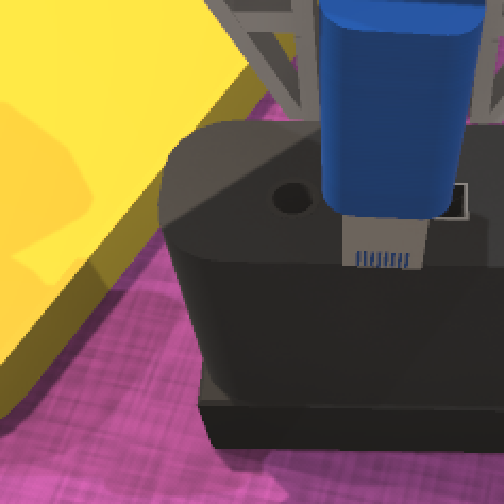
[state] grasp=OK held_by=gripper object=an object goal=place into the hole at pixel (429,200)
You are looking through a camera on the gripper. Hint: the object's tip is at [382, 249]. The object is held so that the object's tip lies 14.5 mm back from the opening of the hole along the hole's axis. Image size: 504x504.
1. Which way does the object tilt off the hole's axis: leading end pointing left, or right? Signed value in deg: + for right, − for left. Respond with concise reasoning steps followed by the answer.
Leading end at [382, 249]
30 mm back along its center line: [394, 93]
If it were straight, that would be at [382, 71]
The difference has a component of 13.2 px right
At about 8.63 px/mm, that's 13.2 / 8.63 = 1.5 mm
Its back end leans asin(1.5 / 30) = 3° that way, so its leading end points left
Answer: -3

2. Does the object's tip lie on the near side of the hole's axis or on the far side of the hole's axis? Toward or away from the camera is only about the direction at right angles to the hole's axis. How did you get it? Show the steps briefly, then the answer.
Leading end at [382, 249], hole at [429, 200]
Gap along the axis ≈ 14.5 mm
Pushed straight in, it lands at [382, 310]
Its miss has a component of 111.6 px to the near side
Scale that way ≈ 4.69 px/mm
Offset = 111.6 / 4.69 = 23.8 mm
Answer: Near side

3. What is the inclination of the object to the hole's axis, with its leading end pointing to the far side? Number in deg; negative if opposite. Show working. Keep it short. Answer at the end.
Leading end at [382, 249]
30 mm back along its center line: [394, 93]
If it were straight, that would be at [382, 71]
The difference has a component of 19.8 px to the near side
At about 6.12 px/mm, that's 19.8 / 6.12 = 3.2 mm
Its back end leans asin(3.2 / 30) = 6° that way, so its leading end points to the far side
Answer: +6

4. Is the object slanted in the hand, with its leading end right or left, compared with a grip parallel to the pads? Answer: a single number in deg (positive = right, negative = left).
-3
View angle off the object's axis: 35°
